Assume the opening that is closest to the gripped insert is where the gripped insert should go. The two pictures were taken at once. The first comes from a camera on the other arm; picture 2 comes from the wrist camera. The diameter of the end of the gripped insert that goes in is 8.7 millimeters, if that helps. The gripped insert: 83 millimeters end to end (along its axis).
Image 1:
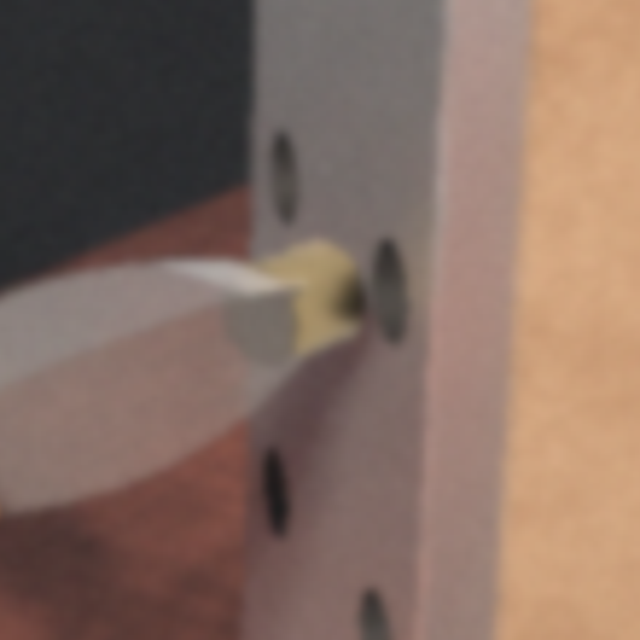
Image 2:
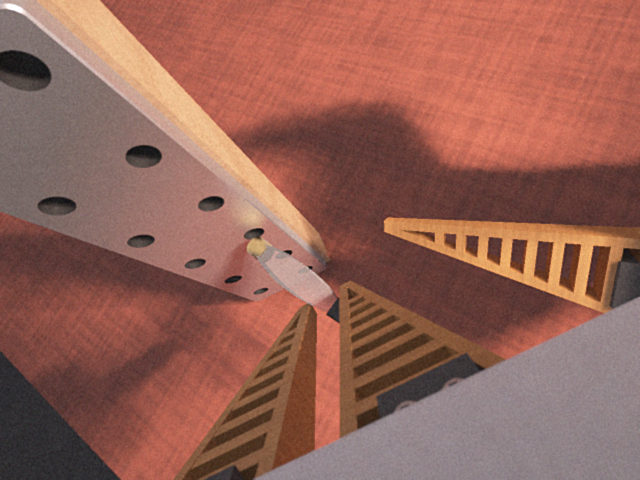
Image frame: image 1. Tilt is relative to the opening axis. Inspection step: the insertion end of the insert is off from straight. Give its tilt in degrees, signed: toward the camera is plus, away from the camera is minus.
-28.1°
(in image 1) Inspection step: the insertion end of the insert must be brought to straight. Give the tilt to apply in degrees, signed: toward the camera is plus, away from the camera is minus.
28.1°
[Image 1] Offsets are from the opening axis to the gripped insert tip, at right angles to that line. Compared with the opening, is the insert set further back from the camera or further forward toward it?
Further back
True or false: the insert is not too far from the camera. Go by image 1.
False
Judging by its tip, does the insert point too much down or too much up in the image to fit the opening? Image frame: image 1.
up
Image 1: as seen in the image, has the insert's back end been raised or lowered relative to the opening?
it's been lowered.
